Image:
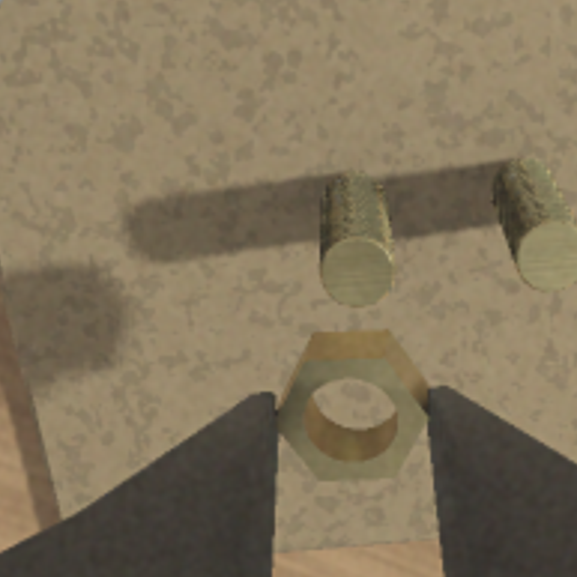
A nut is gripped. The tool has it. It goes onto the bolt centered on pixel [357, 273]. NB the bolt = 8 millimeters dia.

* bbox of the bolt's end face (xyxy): [320, 237, 395, 308]
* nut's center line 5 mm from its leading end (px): [352, 412]
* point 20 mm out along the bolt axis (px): [361, 356]
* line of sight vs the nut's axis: 27°
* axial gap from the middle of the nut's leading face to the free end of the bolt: 9 mm
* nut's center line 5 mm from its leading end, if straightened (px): [357, 412]
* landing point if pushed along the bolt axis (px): [355, 351]
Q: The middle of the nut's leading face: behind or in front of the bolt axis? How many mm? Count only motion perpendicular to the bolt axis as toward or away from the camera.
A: behind, 9 mm
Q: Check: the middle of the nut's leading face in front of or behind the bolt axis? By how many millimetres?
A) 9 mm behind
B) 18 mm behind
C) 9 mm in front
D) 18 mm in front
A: A
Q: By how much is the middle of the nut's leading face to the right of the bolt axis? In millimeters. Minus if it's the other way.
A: -1
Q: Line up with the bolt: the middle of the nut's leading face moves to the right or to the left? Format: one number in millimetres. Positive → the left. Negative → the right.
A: -1
